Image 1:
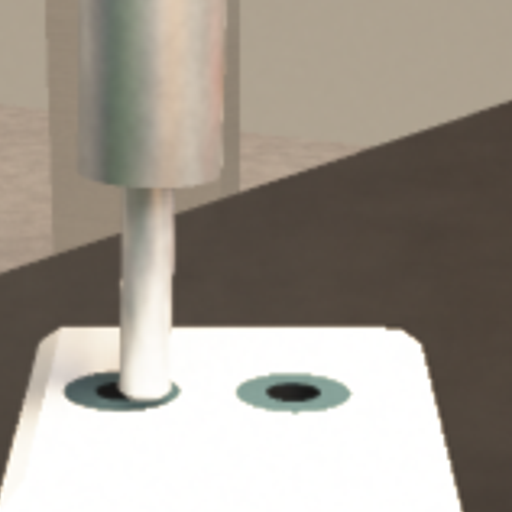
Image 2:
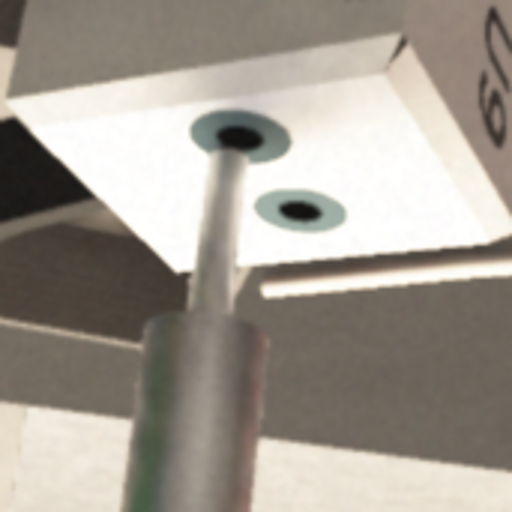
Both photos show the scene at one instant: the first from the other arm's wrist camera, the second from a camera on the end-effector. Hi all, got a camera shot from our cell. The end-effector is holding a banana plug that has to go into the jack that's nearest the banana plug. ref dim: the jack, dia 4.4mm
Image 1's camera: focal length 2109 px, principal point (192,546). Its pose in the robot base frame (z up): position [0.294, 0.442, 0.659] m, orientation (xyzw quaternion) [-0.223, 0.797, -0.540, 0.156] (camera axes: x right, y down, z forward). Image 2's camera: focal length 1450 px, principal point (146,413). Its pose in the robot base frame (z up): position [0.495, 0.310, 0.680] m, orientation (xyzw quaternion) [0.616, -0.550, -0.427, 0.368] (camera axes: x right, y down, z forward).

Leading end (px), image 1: (144,396)
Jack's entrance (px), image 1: (122,391)
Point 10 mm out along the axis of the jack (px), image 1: (120,271)
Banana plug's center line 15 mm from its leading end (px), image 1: (148,210)
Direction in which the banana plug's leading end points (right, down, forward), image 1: [-0.03, 0.92, 0.39]
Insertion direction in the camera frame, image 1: [0.00, 0.91, 0.42]
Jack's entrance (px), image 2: (240,138)
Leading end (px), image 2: (228,154)
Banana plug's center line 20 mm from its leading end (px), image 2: (204,357)
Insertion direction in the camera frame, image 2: [0.16, -0.93, 0.33]
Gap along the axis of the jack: 0.4 mm
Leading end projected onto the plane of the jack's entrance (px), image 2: (229,151)
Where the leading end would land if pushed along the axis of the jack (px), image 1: (144,400)
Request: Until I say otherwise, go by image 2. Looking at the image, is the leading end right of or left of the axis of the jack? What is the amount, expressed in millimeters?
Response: 0.8 mm left
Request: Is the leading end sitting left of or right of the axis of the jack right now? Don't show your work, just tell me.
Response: Left
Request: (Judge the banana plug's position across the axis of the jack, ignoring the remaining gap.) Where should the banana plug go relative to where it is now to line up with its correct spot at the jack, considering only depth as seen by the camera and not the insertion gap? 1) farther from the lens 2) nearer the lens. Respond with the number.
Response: 2
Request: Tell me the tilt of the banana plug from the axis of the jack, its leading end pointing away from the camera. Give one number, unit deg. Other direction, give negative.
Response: -0.6
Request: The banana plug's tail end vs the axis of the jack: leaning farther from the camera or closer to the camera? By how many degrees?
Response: 0.6° farther
